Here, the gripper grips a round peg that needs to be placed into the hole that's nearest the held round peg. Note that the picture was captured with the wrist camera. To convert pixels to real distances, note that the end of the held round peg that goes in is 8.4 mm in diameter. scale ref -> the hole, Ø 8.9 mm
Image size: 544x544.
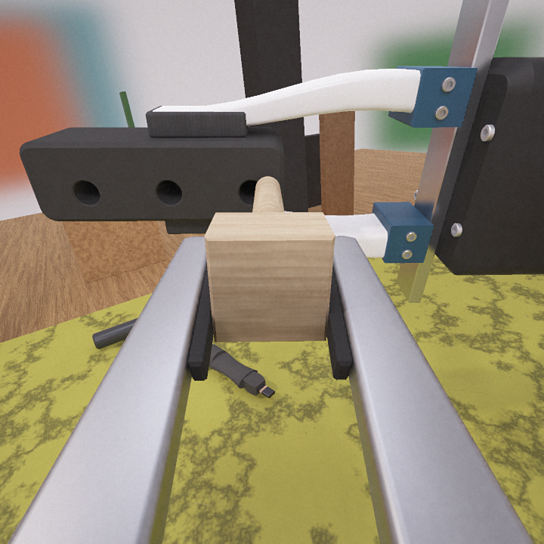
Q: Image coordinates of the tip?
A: (267, 188)

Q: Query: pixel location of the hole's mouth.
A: (251, 193)

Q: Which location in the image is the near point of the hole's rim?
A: (252, 180)

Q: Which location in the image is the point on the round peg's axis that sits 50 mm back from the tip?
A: (269, 241)

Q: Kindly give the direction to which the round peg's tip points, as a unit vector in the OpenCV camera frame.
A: [-0.02, -0.44, 0.90]

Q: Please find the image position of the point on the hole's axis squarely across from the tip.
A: (251, 196)

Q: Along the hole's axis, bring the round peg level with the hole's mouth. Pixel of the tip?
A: (267, 186)

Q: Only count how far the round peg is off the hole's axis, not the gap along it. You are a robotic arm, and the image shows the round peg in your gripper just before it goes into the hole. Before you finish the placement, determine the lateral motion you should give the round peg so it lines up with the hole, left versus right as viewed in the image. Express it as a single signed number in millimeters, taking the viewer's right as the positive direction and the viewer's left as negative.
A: -6 mm

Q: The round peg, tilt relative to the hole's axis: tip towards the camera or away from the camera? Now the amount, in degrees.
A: away, 6°

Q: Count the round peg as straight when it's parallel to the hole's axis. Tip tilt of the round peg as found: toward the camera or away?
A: As found, the tip is tilted 6° away from the camera.

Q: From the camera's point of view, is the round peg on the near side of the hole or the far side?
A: The near side.

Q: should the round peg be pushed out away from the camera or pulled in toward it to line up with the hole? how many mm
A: pushed out away from the camera, 3 mm
